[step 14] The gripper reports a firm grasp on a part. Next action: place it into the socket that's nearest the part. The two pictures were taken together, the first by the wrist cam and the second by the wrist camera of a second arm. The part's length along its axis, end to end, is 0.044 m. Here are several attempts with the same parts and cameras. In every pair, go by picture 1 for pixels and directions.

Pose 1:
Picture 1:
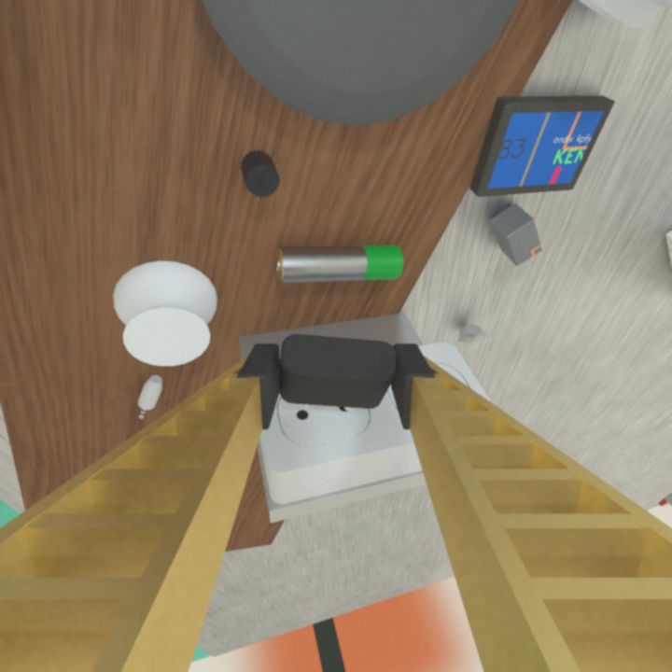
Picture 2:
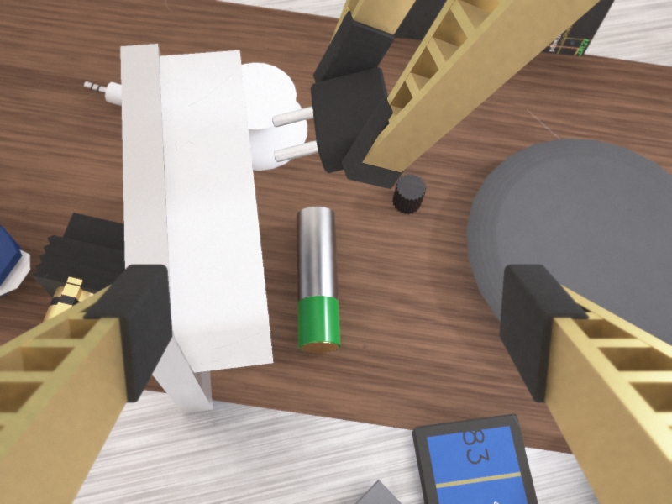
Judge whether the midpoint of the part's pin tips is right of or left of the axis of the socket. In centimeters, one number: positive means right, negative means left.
0.1

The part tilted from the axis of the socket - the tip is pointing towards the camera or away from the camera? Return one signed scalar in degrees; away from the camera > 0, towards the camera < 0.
14.1

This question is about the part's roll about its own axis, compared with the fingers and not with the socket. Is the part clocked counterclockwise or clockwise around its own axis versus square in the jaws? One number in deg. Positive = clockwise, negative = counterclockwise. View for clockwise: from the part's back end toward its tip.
1.4
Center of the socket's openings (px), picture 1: (323, 410)

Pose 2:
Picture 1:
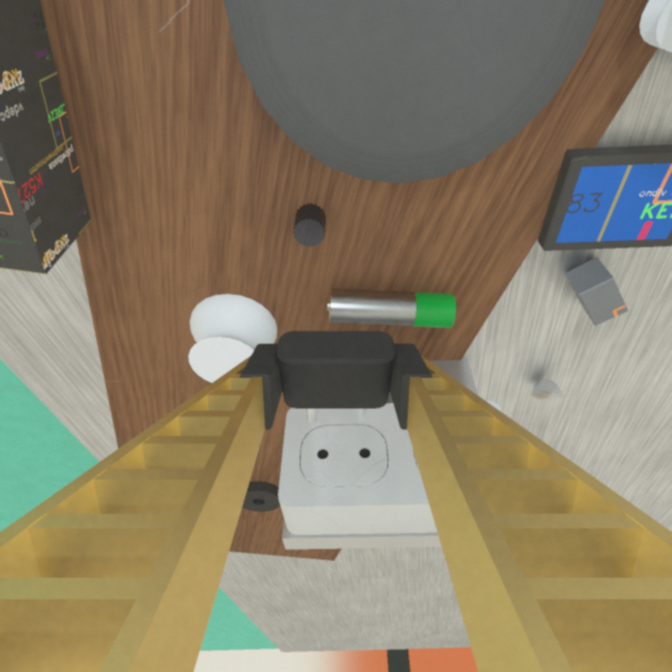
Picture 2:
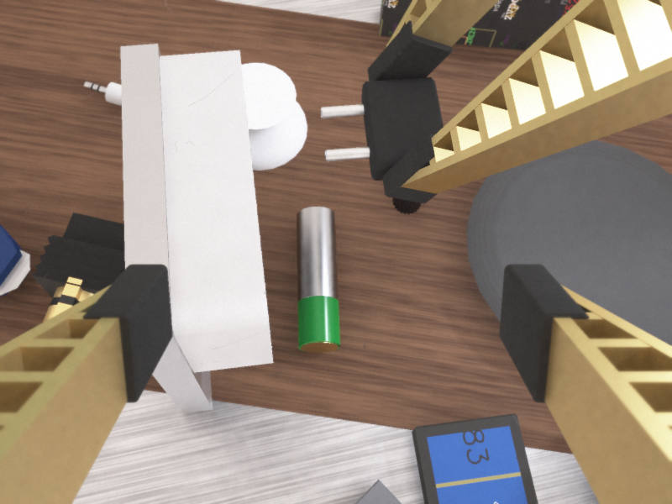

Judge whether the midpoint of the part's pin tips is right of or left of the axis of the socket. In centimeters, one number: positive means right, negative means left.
-0.2

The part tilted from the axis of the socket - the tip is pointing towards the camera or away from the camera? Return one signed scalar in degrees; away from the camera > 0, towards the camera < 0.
2.4

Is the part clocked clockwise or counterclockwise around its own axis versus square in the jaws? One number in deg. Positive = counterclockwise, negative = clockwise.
0.0
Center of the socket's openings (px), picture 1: (343, 453)

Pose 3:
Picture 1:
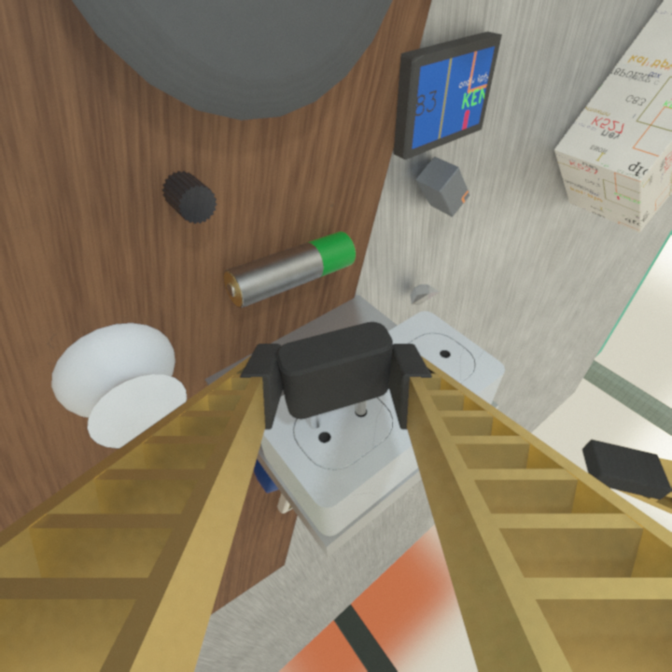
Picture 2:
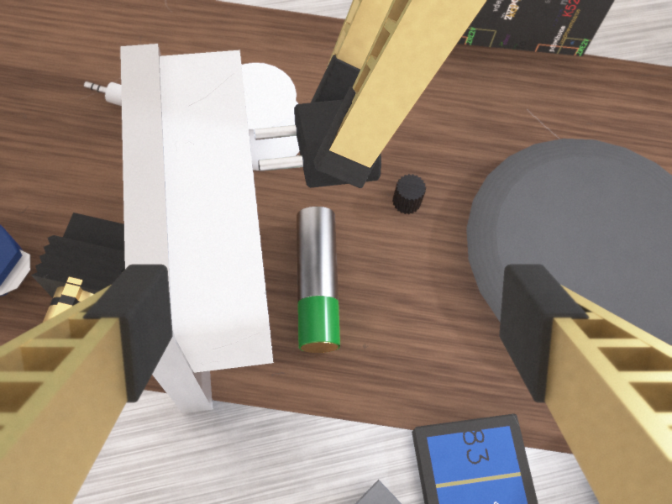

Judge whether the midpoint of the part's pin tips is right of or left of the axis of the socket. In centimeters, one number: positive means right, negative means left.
-0.2

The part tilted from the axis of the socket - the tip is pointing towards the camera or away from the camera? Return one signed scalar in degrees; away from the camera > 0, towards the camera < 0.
0.5

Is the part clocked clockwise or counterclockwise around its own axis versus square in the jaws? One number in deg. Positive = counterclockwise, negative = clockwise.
18.1
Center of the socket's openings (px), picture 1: (343, 424)

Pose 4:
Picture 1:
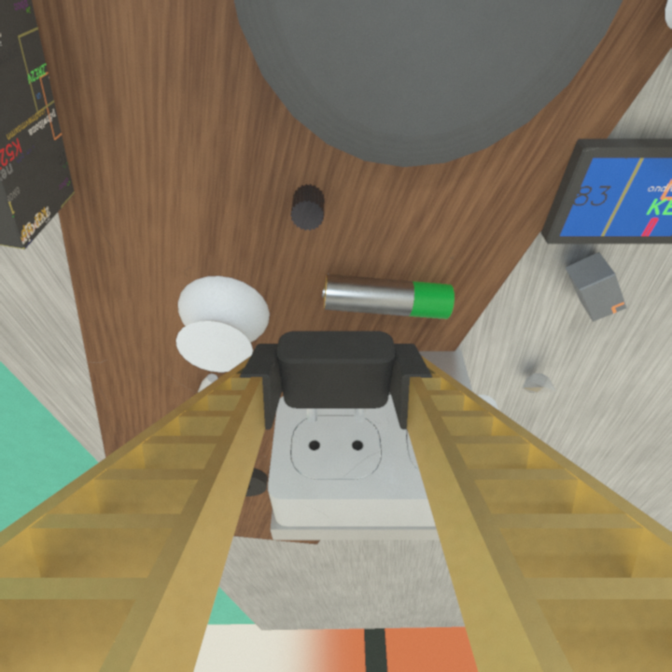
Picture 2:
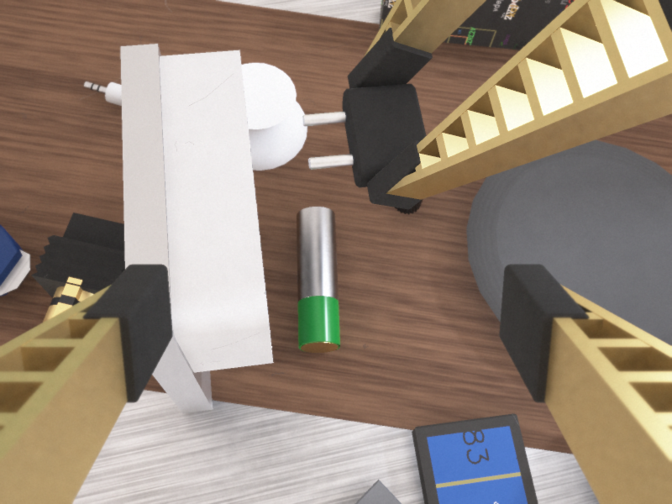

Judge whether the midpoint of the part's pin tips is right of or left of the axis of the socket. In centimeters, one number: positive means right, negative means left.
0.0

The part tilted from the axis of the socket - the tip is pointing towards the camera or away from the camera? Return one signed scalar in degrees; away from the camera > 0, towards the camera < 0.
0.0

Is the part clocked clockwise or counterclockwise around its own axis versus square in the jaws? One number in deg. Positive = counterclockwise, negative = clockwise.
0.0
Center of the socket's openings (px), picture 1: (335, 445)

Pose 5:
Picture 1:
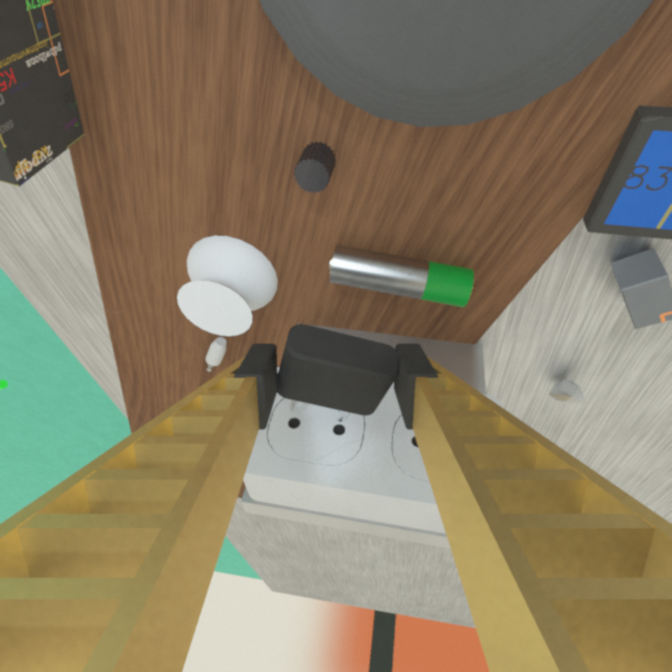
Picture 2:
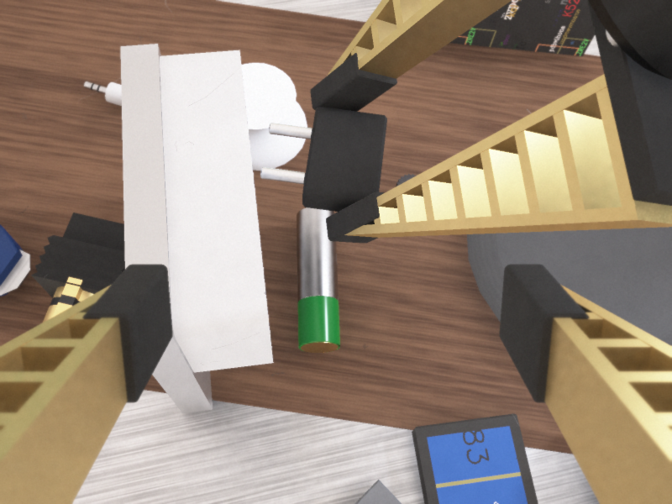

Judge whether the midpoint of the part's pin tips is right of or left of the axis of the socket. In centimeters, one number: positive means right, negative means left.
0.1

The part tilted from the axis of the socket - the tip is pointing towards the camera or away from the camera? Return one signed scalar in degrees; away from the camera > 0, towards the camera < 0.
3.9

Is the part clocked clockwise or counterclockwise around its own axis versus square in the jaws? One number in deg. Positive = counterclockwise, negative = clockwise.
-5.8
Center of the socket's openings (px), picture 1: (316, 426)

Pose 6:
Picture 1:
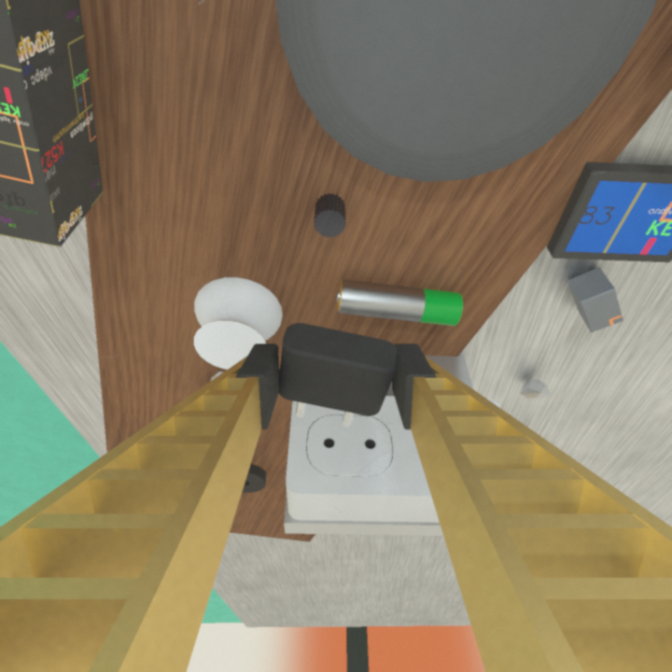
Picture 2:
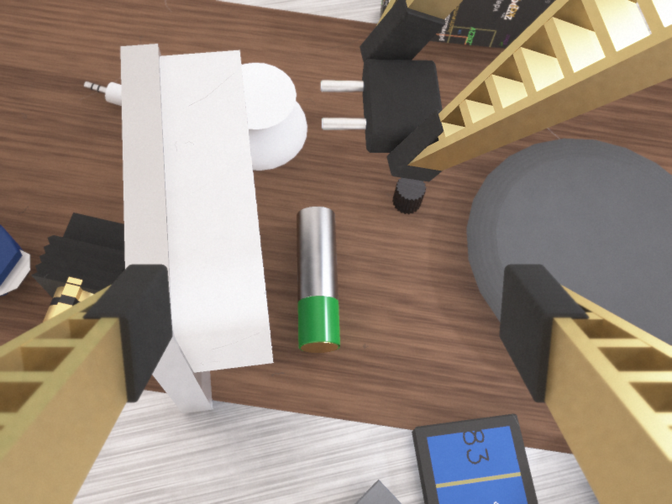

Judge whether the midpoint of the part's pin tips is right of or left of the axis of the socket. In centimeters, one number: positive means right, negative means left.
-1.2

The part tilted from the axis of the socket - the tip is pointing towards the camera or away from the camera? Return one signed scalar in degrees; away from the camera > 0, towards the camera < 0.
-0.6

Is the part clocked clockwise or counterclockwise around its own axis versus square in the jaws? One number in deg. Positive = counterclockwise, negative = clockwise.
-7.4
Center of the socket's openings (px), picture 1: (349, 443)
